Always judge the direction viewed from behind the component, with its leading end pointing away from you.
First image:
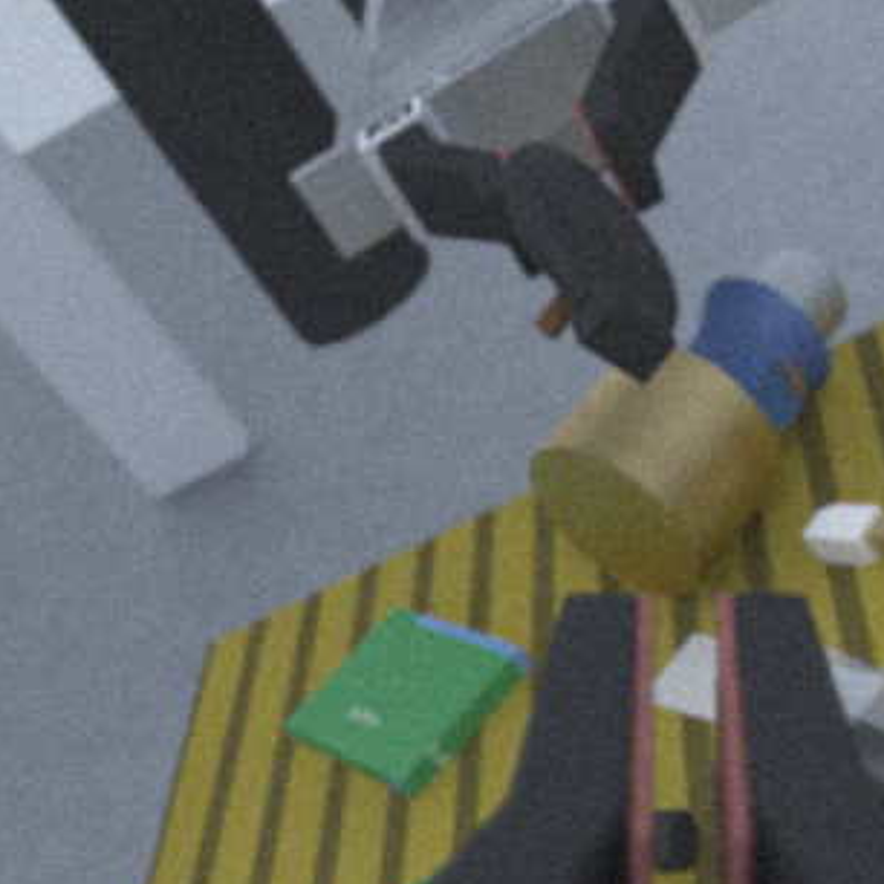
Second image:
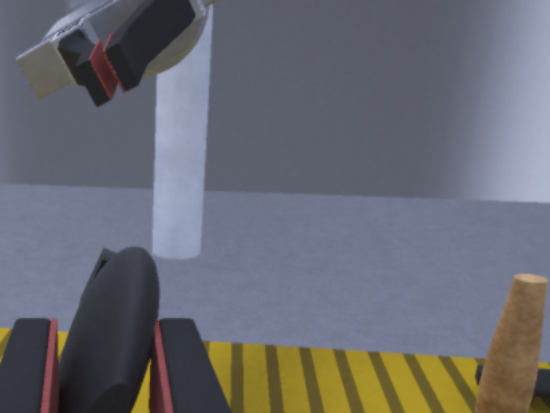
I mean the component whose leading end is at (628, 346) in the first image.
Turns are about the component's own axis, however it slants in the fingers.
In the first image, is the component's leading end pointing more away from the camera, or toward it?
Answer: toward
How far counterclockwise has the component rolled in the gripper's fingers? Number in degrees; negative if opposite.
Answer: -24
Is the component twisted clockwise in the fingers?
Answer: yes
